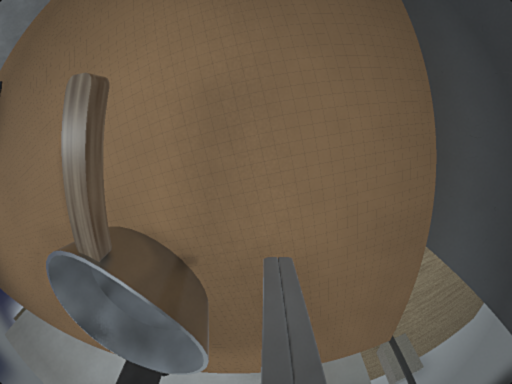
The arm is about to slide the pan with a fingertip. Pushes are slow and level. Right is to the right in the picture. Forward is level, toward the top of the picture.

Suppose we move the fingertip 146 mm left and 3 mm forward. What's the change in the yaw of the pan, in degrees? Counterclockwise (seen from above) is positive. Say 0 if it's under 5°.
26

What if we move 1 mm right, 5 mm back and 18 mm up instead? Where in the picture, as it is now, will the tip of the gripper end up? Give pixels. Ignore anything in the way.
(281, 293)

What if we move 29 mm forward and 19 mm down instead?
(276, 193)

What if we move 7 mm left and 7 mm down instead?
(262, 253)

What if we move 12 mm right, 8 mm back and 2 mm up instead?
(300, 274)

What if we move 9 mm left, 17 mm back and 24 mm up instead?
(259, 319)
